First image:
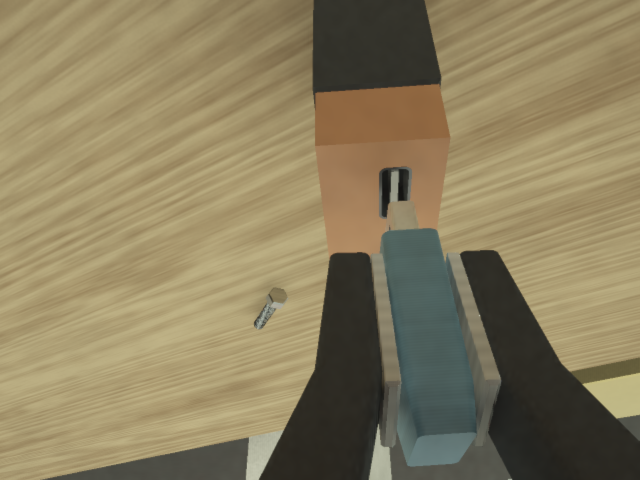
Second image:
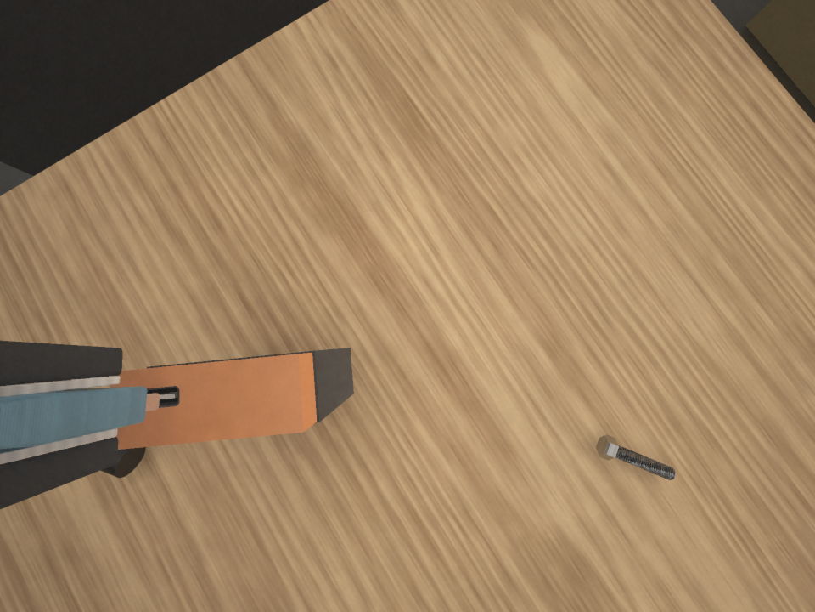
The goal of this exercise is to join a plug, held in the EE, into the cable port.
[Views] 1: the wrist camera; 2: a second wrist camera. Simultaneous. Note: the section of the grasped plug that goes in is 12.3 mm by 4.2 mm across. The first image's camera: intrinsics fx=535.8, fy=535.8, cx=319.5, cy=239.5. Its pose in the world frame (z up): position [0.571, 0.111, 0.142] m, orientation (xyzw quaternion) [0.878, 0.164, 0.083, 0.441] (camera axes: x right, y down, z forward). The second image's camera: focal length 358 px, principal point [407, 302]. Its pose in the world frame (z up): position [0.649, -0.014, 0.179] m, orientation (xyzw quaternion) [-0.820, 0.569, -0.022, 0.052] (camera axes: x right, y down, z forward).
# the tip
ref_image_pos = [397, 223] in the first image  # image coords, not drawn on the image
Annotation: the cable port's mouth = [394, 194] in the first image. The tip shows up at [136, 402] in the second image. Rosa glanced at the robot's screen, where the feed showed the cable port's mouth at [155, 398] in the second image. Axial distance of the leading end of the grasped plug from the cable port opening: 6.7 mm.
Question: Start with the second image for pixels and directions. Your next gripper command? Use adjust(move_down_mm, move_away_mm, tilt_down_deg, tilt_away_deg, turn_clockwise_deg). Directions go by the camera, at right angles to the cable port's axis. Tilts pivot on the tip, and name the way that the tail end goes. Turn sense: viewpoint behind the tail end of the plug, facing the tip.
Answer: adjust(0.0, 0.0, 3, 0, -3)
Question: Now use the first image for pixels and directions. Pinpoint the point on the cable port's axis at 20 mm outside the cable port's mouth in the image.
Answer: [405, 291]
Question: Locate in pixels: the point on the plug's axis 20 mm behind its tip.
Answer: [417, 329]
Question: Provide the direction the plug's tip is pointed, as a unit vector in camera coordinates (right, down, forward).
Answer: [-0.06, -0.80, 0.60]
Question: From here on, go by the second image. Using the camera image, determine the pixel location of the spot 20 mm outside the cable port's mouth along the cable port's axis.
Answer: [90, 411]
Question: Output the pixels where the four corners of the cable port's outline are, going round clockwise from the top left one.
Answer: [132, 391], [177, 387], [178, 404], [133, 408]
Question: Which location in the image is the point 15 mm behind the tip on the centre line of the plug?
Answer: [84, 409]
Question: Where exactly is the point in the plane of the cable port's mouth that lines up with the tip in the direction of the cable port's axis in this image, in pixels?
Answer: [155, 398]
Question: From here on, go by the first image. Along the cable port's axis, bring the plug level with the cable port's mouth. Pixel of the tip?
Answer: [394, 194]
